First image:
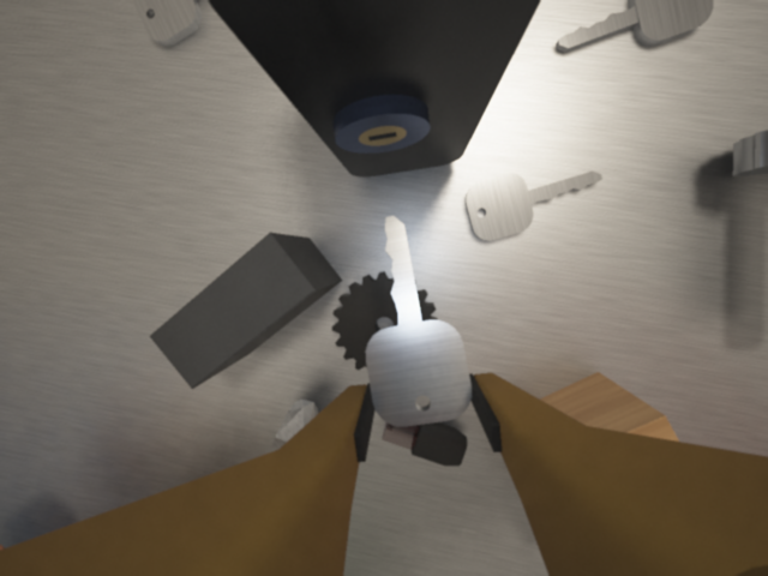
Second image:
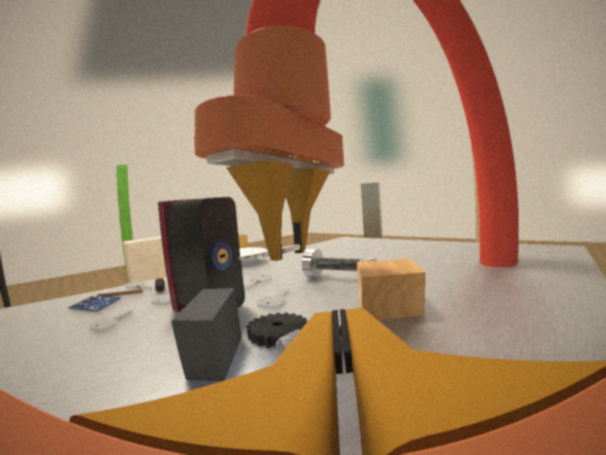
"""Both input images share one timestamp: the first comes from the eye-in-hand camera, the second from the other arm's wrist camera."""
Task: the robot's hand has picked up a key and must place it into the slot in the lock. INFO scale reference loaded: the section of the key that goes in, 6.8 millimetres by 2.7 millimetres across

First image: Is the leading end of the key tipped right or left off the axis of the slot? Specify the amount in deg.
left, 3°

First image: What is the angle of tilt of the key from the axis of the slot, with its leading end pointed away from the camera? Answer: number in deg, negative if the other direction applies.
10

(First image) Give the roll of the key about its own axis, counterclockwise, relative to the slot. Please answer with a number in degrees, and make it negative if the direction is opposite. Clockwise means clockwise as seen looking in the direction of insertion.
-2
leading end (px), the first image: (390, 217)
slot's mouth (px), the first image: (382, 136)
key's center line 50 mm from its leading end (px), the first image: (422, 400)
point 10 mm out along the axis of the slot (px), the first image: (387, 174)
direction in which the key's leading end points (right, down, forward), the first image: [-0.17, -0.98, 0.08]
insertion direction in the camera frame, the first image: [-0.12, -0.99, -0.10]
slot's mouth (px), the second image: (222, 256)
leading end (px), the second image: (239, 258)
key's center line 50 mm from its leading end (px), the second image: (289, 249)
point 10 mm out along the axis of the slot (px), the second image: (230, 256)
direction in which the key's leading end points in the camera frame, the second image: [-0.87, 0.20, 0.44]
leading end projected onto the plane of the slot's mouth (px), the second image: (222, 257)
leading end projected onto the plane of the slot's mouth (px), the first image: (380, 137)

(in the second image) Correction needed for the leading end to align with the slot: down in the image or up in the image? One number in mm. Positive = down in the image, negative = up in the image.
-0.9
